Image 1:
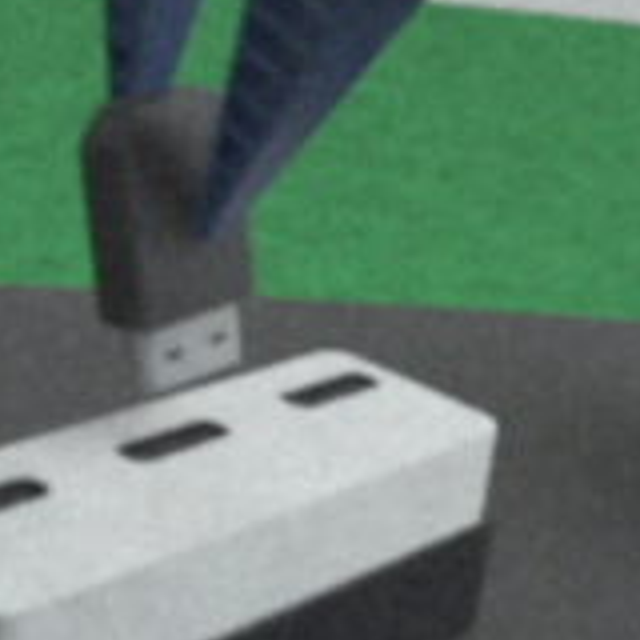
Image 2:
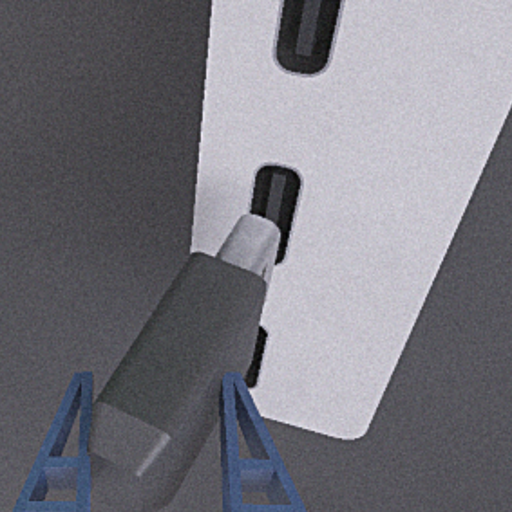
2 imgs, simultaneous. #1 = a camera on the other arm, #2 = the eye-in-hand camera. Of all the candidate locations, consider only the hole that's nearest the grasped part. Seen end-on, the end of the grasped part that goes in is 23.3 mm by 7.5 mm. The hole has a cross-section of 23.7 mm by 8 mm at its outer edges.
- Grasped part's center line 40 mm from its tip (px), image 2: [143, 441]
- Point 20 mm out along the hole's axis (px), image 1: [182, 335]
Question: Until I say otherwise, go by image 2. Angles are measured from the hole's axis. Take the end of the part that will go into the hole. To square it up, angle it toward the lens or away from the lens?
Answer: Away from the lens
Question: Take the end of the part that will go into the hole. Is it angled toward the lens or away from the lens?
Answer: Toward the lens
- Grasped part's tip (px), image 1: [184, 373]
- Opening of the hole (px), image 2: [270, 217]
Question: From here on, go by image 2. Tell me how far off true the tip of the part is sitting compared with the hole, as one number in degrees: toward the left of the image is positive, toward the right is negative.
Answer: -8.6°
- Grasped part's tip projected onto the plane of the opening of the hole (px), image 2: [272, 212]
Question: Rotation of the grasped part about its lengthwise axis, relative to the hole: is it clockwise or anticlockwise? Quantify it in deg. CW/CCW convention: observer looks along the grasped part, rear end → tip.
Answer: Clockwise, 1.3°
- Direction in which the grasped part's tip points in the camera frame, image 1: [0.10, 0.91, 0.39]
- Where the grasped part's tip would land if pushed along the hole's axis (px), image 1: [179, 439]
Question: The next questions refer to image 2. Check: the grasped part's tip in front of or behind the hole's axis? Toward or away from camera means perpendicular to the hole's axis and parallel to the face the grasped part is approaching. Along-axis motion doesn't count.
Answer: In front
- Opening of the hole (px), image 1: [173, 440]
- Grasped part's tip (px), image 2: [253, 261]
